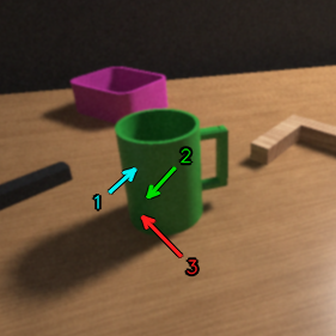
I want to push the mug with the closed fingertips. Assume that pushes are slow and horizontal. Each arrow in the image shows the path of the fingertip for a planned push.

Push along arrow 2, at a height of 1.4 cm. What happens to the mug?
It slides, and turns counterclockwise by about 50° (seen from above).
